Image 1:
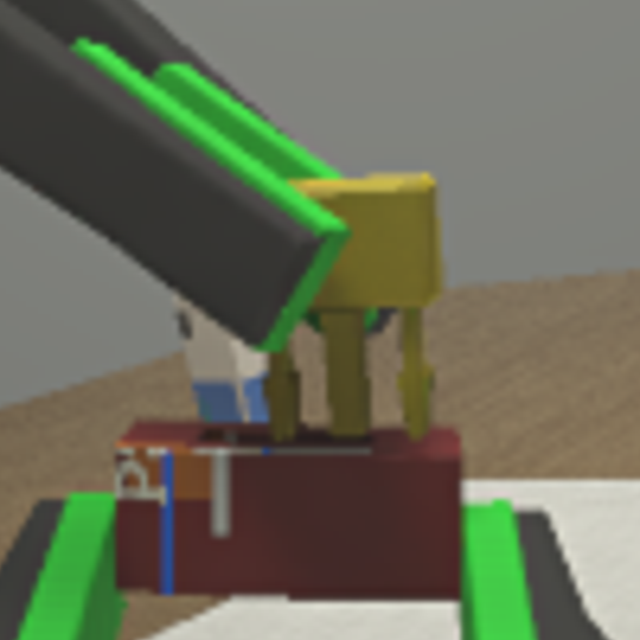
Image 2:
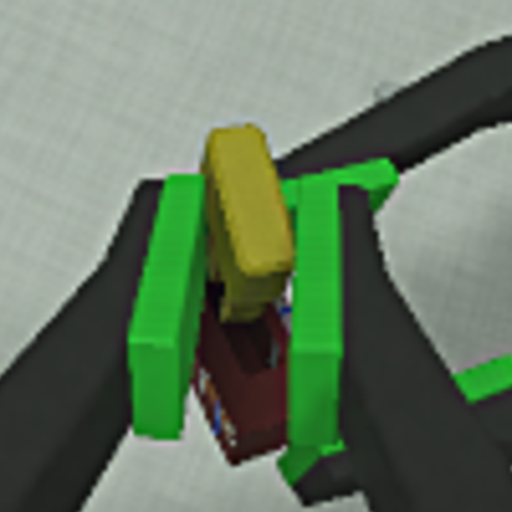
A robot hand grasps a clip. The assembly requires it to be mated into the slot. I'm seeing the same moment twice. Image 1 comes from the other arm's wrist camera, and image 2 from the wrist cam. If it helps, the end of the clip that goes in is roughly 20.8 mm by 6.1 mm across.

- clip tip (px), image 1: (352, 432)
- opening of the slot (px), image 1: (286, 438)
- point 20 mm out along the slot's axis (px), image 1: (287, 282)
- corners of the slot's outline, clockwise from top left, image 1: (201, 429), (376, 433), (375, 446), (194, 441)
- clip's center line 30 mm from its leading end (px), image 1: (333, 196)
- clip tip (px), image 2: (227, 270)
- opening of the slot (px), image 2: (239, 315)
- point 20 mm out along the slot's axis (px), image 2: (247, 266)
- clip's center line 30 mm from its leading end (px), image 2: (251, 199)
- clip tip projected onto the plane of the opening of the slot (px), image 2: (227, 273)
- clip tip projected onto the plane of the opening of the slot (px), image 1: (352, 442)
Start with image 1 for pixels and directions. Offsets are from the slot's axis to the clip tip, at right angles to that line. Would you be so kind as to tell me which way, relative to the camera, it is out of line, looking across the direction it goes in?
Toward the camera
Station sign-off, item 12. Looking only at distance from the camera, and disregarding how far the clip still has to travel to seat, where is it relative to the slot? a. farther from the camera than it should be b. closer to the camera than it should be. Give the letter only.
b
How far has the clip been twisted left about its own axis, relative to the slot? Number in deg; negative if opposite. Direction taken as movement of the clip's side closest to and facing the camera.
+9.2
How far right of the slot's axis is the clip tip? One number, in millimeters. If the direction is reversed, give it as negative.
+8.0
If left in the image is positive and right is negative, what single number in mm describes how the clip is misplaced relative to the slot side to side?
-8.0 mm
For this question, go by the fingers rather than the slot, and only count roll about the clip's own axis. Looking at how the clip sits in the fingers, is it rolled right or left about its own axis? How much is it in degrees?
right, 16.2°
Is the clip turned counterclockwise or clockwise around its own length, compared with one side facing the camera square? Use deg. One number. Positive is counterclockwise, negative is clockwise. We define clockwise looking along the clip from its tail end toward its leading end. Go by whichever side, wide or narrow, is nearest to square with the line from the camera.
-11.6
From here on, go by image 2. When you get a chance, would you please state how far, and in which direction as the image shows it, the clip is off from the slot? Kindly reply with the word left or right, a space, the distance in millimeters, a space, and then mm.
left 3.0 mm
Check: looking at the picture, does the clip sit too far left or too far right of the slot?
Too far left
